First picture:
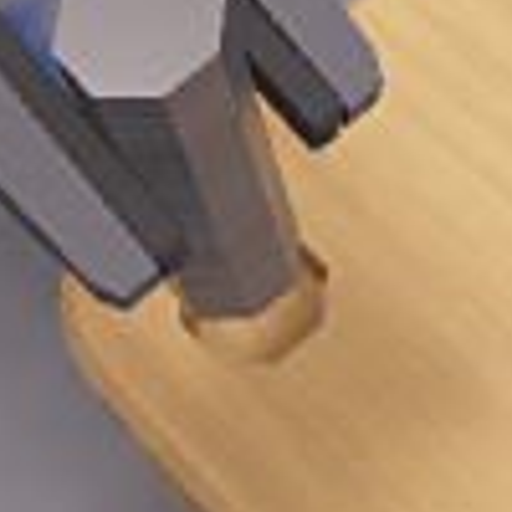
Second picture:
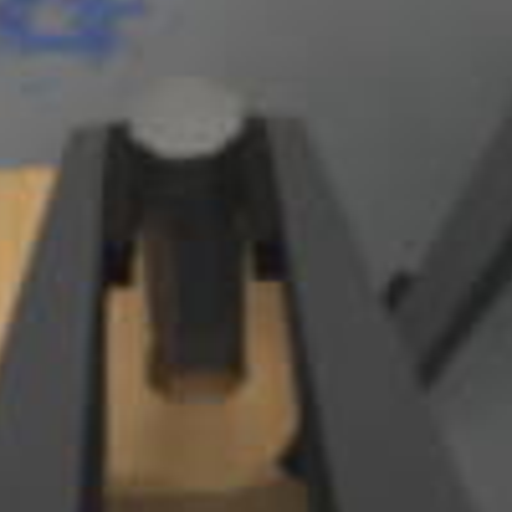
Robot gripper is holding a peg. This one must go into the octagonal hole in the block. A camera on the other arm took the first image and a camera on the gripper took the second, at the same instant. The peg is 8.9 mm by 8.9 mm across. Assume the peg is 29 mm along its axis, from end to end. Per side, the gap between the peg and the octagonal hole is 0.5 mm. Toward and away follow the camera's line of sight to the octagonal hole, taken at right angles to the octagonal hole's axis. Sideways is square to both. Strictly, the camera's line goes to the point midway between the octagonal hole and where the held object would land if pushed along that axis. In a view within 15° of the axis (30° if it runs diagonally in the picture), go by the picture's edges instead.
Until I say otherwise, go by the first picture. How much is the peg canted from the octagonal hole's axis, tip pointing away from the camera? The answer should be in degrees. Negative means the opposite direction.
0
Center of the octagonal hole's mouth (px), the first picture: (252, 294)
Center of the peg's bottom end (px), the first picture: (230, 257)
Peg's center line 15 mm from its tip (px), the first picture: (186, 146)
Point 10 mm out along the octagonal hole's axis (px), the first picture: (226, 229)
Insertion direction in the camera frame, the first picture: [-0.01, 0.51, 0.86]
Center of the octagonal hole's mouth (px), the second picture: (196, 366)
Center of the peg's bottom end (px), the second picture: (198, 332)
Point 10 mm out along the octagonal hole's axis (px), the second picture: (193, 303)
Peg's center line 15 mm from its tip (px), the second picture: (192, 227)
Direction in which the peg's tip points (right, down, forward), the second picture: [0.02, 0.72, 0.70]
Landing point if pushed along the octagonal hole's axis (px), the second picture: (200, 368)
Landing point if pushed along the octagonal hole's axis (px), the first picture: (246, 294)
